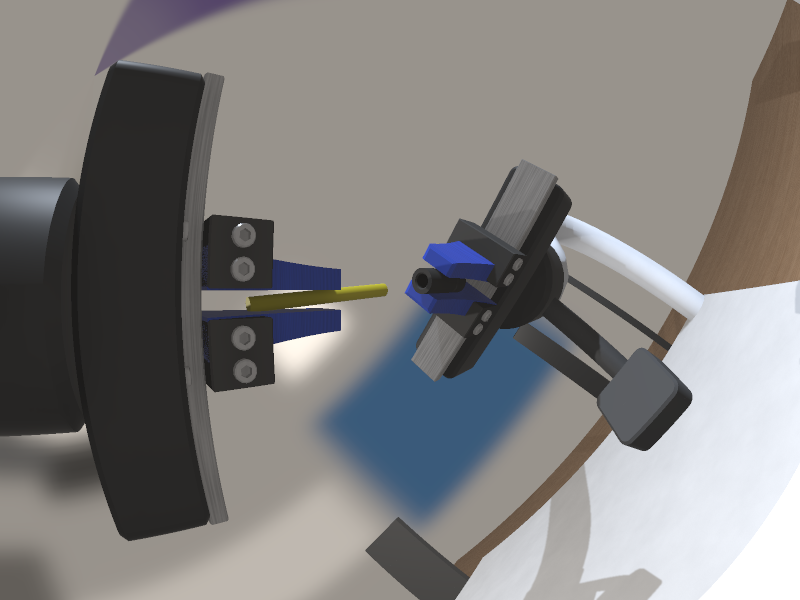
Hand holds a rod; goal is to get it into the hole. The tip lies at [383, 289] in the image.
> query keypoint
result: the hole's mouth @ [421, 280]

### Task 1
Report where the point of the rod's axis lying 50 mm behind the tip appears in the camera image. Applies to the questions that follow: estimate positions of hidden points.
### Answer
[253, 304]
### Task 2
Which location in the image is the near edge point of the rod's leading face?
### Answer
[387, 289]
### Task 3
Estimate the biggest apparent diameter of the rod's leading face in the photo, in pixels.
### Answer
13 px
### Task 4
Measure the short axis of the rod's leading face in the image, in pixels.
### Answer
8 px
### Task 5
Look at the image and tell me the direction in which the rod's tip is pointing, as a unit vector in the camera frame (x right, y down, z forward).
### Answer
[0.75, -0.10, 0.65]
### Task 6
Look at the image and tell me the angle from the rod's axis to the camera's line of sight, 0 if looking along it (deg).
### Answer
51 deg
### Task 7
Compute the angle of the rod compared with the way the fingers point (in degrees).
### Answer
6 deg
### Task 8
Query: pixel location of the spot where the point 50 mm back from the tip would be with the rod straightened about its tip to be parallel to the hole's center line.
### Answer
[256, 294]
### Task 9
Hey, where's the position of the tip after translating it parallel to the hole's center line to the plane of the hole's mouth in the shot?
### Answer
[401, 289]
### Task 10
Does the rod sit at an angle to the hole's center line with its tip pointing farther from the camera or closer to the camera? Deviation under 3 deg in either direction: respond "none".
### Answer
closer
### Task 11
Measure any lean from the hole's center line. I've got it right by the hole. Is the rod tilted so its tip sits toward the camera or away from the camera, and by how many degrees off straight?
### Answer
Tip toward the camera, 4°
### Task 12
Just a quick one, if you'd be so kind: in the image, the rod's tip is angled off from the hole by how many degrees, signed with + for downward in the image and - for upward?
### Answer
-3°
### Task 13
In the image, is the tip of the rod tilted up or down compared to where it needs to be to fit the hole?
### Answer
up
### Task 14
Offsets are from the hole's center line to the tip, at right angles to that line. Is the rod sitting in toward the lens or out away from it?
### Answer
out
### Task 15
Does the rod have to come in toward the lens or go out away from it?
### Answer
in
